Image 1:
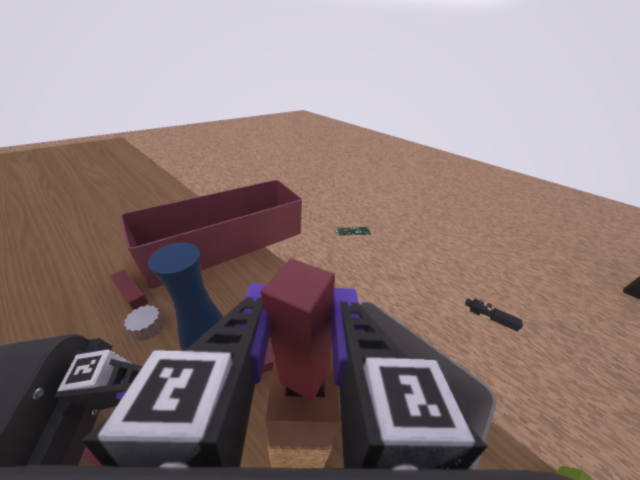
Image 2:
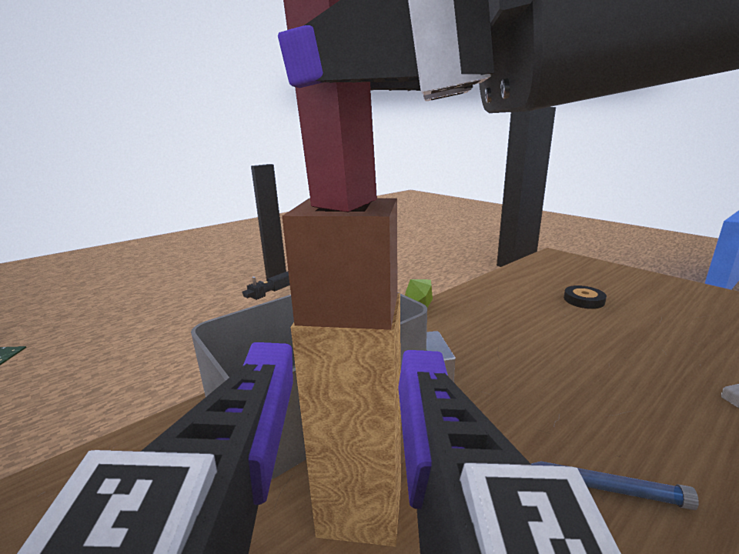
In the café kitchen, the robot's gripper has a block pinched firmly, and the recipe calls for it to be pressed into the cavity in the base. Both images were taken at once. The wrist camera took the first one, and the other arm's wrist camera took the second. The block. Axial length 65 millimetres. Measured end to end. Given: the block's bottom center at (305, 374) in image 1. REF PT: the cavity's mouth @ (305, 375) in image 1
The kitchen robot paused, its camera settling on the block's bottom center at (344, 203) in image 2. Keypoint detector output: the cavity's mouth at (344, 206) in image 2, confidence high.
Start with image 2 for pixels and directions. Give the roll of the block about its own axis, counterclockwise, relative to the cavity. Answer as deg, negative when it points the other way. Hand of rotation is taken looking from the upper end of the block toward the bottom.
-27

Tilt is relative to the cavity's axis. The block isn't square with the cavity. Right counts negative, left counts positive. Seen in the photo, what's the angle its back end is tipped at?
2°

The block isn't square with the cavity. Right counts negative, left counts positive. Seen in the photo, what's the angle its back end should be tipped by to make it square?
-2°

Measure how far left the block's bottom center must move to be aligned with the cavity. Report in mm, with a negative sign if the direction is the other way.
0

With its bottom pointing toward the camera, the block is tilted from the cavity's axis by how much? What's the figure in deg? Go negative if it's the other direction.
-4

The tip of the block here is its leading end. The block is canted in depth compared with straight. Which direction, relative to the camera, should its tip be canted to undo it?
Toward the camera

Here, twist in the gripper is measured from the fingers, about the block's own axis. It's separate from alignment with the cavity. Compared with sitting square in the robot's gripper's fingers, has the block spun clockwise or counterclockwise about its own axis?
clockwise

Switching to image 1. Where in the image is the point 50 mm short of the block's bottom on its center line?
(301, 309)

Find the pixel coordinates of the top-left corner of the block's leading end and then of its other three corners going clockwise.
(299, 352), (328, 367), (312, 401), (281, 382)

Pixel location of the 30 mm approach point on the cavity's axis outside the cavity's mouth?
(309, 343)

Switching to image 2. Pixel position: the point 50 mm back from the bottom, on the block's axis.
(329, 49)

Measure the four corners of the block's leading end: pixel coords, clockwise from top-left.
(313, 207), (341, 195), (375, 200), (348, 212)

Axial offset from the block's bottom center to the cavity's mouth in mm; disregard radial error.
1 mm

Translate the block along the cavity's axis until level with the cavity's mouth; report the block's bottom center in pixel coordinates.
(344, 206)

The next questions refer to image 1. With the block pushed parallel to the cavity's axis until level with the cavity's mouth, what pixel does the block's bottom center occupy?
(305, 375)
